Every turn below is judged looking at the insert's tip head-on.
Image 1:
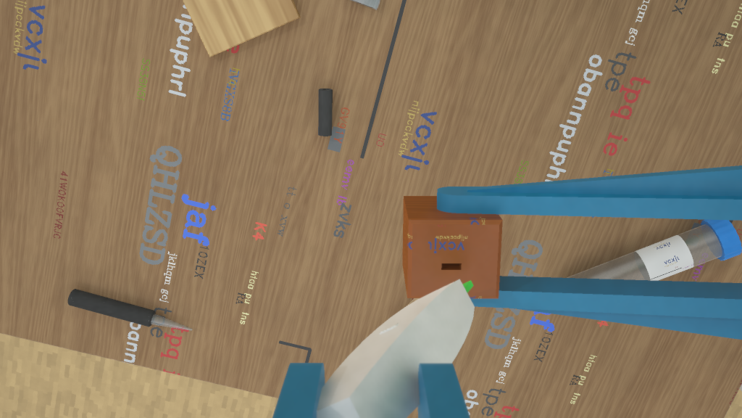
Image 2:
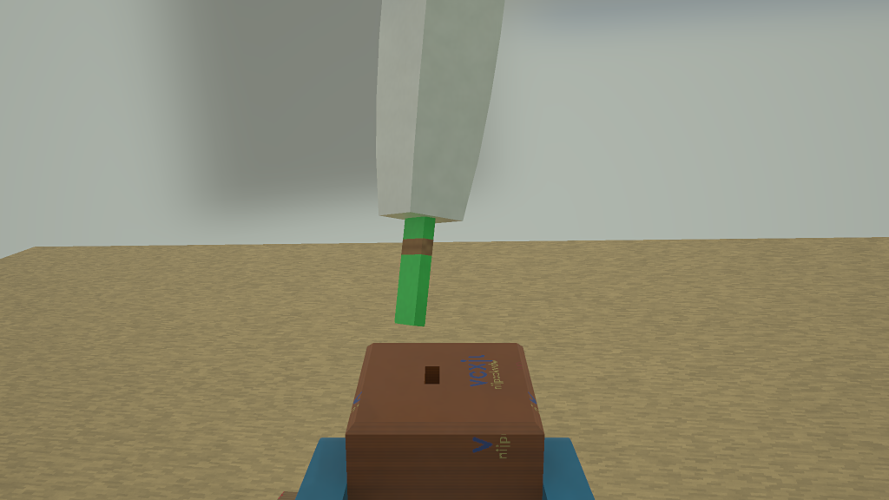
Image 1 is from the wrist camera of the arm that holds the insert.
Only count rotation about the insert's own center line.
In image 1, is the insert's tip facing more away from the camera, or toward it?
Away
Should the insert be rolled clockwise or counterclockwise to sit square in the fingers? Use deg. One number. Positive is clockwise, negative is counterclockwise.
-30
